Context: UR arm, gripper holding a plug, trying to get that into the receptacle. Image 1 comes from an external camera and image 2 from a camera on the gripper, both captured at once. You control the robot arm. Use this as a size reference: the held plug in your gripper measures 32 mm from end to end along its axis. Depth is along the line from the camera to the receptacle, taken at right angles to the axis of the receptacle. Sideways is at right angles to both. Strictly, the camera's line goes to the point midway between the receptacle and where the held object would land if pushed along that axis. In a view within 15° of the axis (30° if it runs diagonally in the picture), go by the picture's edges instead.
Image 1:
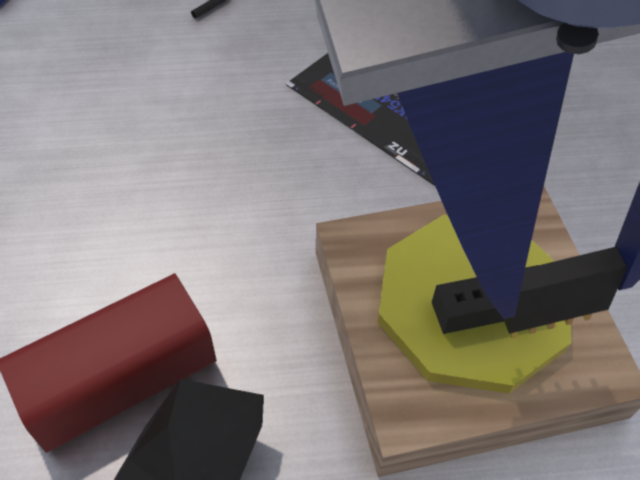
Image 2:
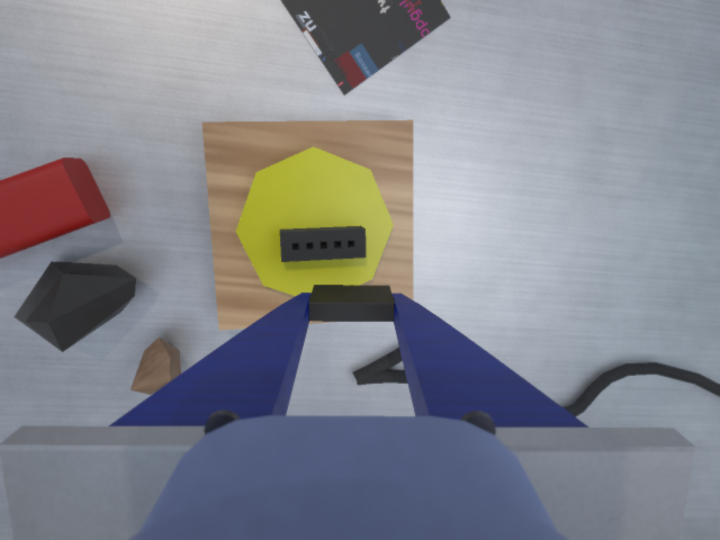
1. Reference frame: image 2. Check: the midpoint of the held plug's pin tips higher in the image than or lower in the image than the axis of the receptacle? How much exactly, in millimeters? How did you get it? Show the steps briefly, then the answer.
Leading end at (351, 286), receptacle at (323, 245)
Gap along the axis ≈ 2.9 mm
Pushed straight in, it lands at (350, 285)
Its miss has a component of 40.5 px down in the image
Scale that way ≈ 2.67 px/mm
Offset = 40.5 / 2.67 = 15.2 mm
Final answer: 15.2 mm lower

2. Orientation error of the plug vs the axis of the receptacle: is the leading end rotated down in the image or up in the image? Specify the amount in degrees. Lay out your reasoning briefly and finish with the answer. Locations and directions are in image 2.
Leading end at (351, 286)
30 mm back along its center line: (351, 310)
If it were straight, that would be at (366, 308)
The difference has a component of 1.8 px down in the image
At about 3.11 px/mm, that's 1.8 / 3.11 = 0.6 mm
Its back end leans asin(0.6 / 30) = 1° that way, so its leading end points up in the image
Final answer: 1° up

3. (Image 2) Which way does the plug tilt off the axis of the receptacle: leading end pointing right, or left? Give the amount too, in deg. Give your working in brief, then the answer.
Leading end at (351, 286)
30 mm back along its center line: (351, 310)
If it were straight, that would be at (366, 308)
The difference has a component of 14.6 px left
At about 3.18 px/mm, that's 14.6 / 3.18 = 4.6 mm
Its back end leans asin(4.6 / 30) = 9° that way, so its leading end points right
Final answer: 9° right
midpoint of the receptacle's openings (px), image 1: (494, 290)
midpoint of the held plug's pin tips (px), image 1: (549, 326)
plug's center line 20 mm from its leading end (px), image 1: (560, 292)
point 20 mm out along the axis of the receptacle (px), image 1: (510, 251)
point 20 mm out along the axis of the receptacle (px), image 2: (330, 254)
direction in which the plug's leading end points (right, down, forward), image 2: [-0.01, -0.22, 0.98]
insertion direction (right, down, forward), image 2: [-0.17, -0.20, 0.97]
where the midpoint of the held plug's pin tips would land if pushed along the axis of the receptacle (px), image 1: (546, 331)

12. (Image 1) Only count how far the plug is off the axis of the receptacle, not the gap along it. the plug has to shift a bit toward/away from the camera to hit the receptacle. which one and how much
away, 4.8 mm

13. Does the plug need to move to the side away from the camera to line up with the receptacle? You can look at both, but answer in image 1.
Yes
